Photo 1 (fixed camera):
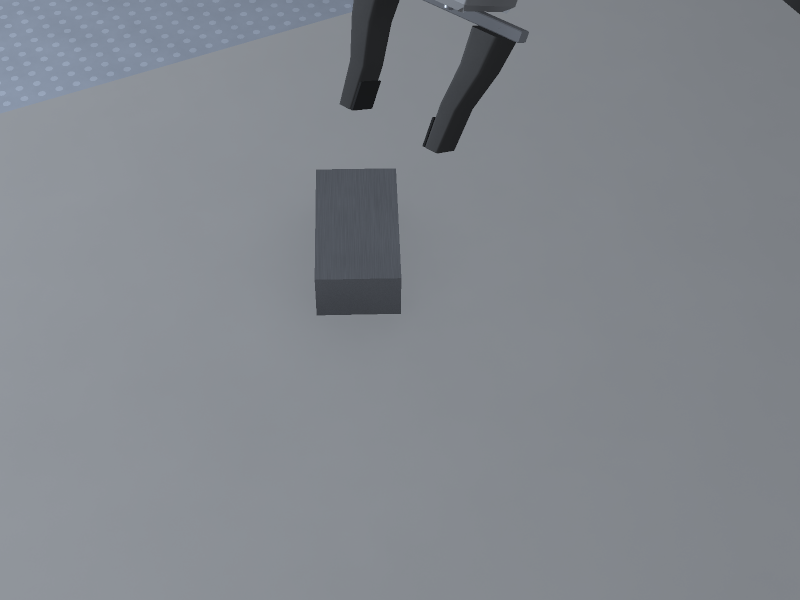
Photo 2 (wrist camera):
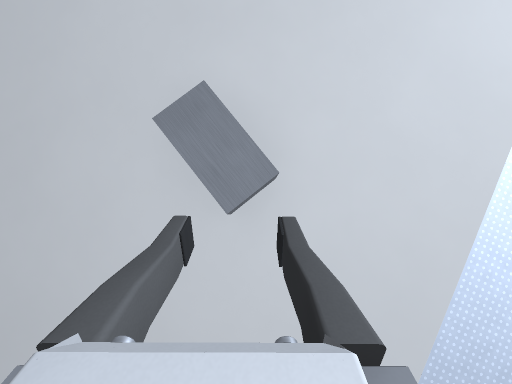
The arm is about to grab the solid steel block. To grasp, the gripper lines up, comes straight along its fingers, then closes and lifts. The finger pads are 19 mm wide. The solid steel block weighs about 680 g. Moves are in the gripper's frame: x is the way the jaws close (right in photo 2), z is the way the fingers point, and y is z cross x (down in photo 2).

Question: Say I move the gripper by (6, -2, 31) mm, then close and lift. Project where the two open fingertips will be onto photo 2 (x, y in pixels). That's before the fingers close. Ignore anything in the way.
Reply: (213, 201) and (281, 202)

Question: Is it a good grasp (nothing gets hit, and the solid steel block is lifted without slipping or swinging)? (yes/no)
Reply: no
